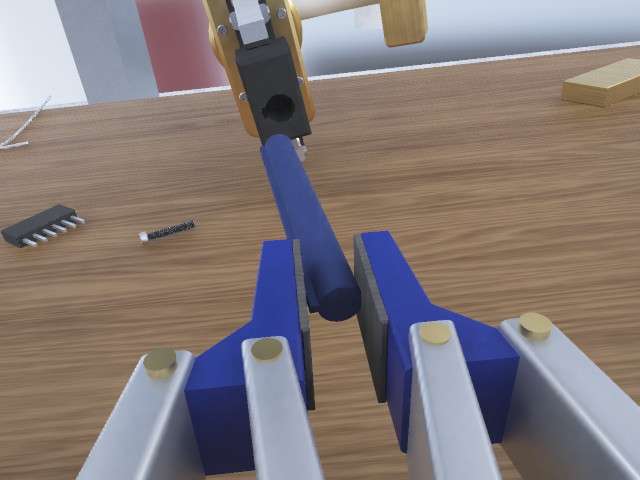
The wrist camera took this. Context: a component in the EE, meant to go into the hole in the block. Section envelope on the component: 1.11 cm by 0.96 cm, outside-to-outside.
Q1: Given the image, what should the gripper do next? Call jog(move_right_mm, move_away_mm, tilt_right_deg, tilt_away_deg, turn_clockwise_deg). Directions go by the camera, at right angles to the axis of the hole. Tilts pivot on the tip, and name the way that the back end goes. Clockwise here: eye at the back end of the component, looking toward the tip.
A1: jog(4.0, -3.3, -4, -2, -11)
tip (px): [278, 147]
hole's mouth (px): [280, 108]
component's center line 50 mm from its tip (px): [307, 221]
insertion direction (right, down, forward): [-0.15, -0.52, 0.84]
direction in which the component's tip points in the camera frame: [-0.22, -0.53, 0.82]
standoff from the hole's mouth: 29.1 mm
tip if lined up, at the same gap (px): [288, 135]
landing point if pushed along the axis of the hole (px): [272, 119]
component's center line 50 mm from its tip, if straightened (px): [294, 219]
